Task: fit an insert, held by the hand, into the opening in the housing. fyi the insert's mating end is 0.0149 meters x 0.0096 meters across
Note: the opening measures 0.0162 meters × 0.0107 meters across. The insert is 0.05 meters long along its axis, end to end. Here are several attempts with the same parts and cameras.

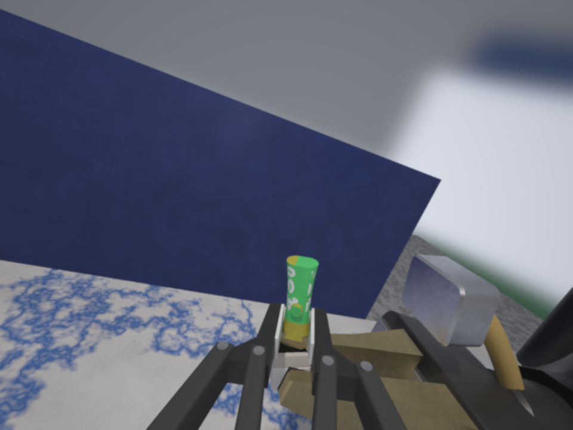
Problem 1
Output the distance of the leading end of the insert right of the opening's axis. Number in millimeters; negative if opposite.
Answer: 2
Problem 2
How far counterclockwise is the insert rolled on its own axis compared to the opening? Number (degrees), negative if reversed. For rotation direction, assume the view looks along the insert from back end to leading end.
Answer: -20
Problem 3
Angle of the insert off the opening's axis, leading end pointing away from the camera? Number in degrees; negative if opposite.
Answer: 0
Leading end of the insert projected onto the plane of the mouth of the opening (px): [294, 346]

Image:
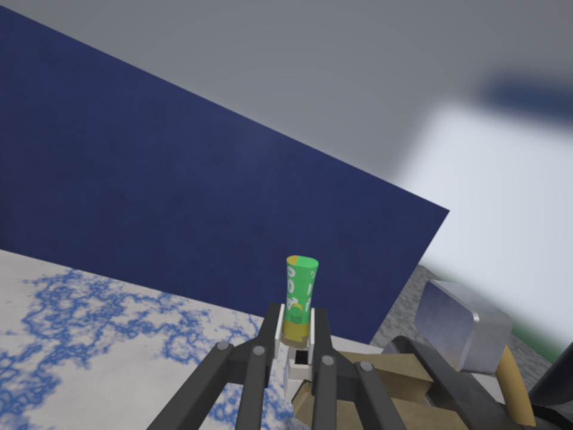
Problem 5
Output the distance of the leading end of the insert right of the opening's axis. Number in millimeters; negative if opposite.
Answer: -8
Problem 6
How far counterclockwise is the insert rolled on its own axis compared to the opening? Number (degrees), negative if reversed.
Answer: -18
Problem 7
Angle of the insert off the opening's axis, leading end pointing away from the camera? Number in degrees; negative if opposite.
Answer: 5
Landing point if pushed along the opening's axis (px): [291, 361]

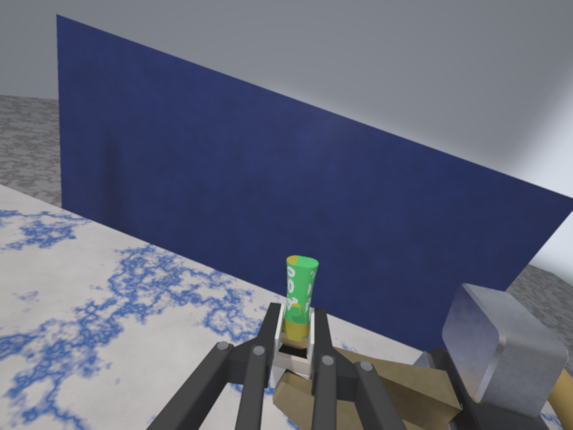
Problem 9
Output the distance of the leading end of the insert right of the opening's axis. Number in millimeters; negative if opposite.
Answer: 0
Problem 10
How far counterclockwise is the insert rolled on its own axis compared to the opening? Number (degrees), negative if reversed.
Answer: 0
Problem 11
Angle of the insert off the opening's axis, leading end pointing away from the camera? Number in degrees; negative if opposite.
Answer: 0
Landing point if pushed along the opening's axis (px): [293, 347]

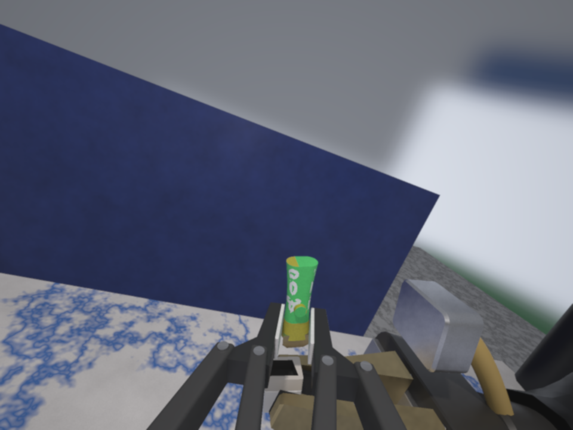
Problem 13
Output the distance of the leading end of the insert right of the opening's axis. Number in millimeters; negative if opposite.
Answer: 5
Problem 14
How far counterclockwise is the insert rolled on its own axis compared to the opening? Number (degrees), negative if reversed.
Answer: 4
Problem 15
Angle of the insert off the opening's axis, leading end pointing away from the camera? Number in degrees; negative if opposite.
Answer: 2
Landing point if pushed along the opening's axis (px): [291, 371]

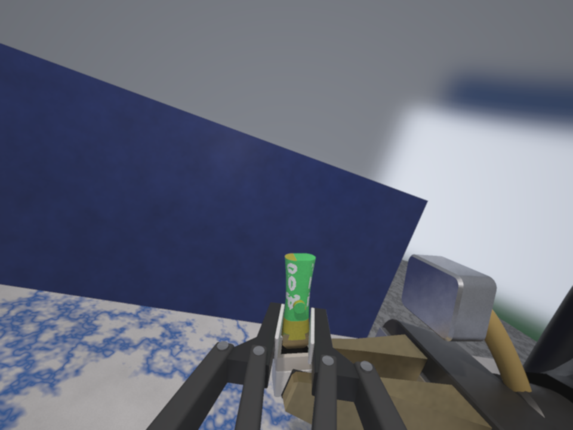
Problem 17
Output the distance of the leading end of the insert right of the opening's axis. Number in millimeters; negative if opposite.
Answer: 0
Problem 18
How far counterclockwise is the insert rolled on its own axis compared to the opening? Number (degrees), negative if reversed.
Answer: 0
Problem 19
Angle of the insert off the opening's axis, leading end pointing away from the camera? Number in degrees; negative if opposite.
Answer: 0
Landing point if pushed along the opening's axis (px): [294, 345]

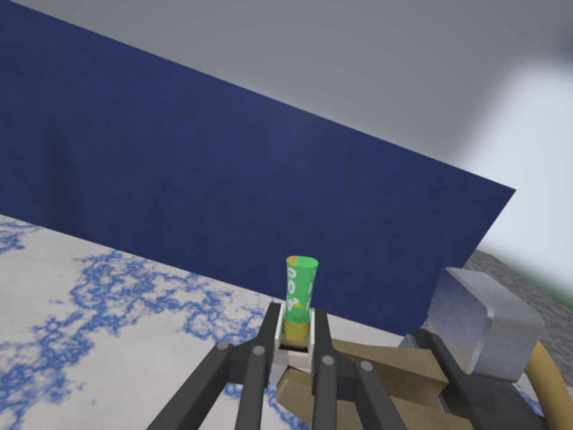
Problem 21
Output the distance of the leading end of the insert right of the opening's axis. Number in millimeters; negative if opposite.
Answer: 0
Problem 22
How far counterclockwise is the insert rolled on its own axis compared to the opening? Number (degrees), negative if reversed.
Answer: 0
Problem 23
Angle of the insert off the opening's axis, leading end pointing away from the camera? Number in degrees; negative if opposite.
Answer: 0
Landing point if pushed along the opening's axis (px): [294, 343]

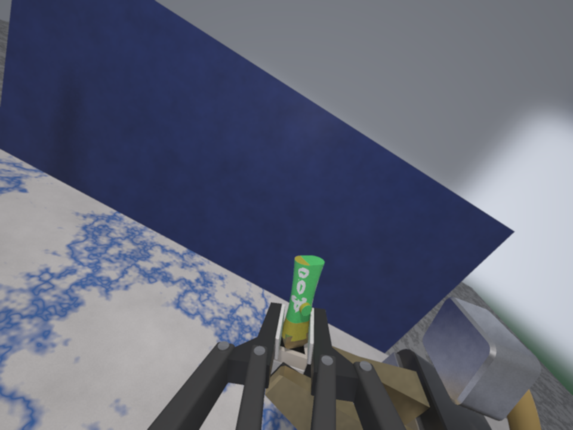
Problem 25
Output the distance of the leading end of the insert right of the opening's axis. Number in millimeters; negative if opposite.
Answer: 1
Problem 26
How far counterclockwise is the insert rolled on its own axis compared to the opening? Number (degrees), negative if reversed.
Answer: 32
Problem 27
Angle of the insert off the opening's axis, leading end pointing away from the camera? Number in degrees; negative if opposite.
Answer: -2
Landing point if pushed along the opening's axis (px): [292, 344]

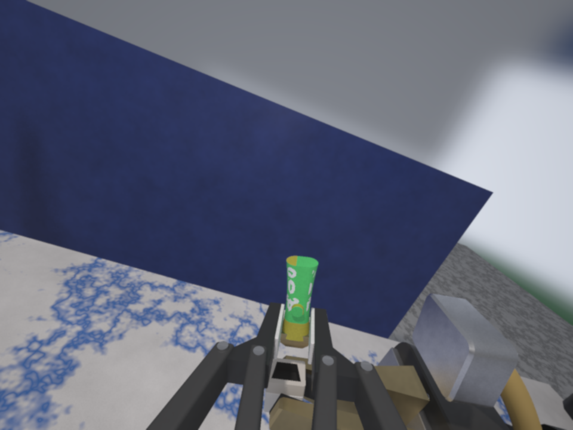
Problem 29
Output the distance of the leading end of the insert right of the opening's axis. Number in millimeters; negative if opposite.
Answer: 2
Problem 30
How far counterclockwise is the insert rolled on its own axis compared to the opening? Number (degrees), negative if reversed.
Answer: -3
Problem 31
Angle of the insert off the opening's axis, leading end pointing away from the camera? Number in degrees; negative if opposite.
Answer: -2
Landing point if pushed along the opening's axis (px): [290, 368]
